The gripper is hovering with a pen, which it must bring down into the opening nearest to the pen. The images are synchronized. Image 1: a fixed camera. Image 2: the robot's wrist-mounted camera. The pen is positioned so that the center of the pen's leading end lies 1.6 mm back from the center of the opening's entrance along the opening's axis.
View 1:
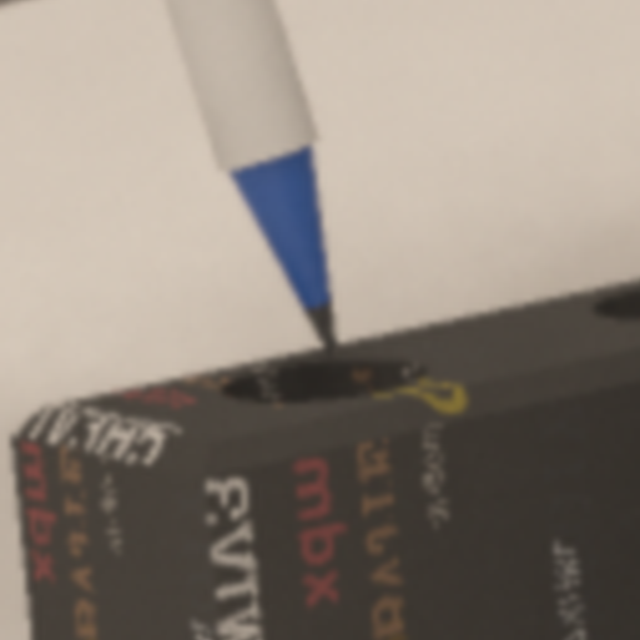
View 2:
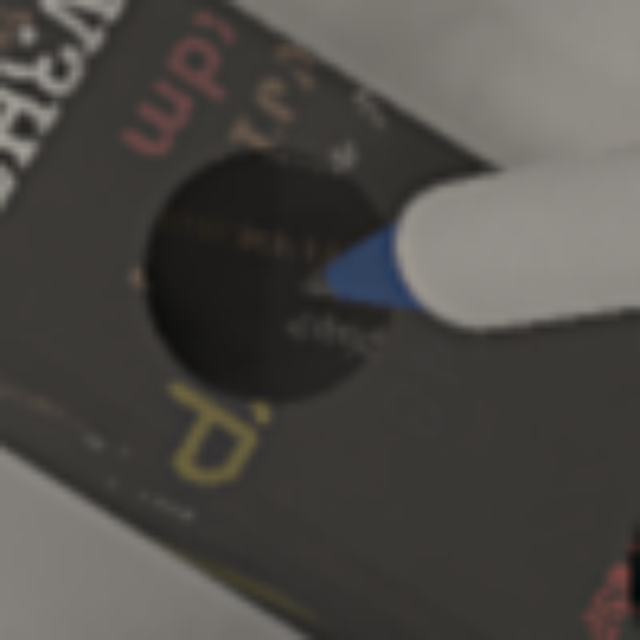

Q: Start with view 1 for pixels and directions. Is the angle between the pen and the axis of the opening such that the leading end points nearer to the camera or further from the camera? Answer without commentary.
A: Nearer
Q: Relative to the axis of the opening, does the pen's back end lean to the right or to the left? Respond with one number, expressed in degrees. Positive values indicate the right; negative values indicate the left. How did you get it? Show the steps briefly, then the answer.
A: Leading end at [333, 354]
20 mm back along its center line: [244, 78]
If it were straight, that would be at [306, 68]
The difference has a component of 62.7 px to the left
At about 14.62 px/mm, that's 62.7 / 14.62 = 4.3 mm
Its back end leans asin(4.3 / 20) = 12° that way, so its leading end points to the right
Answer: -12
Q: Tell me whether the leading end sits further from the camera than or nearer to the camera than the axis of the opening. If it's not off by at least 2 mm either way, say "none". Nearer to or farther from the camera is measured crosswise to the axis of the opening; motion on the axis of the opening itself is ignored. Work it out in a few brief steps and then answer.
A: View 1: leading end at [333, 354], opening at [324, 380]
View 2: leading end at [309, 285], opening at [269, 276]
Let g be the gap along the axis, d the offset away from view 1's camera, and s the offset to the right in view 1
s ≈ 0.8 mm
In view 1 it looks 1.8 mm out along the axis: 0.98 g + 0.19 d = 1.8
In view 2 it looks 0.0 mm across the axis (down is positive): -0.61 d + 0.79 s = 0.0
Solving: g = 1.6 mm, d = 1.0 mm
Answer: none
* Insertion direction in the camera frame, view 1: [0.11, 0.98, 0.17]
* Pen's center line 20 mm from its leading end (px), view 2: [540, 242]
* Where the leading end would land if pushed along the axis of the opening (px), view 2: [292, 281]
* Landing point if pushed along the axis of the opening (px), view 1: [335, 376]
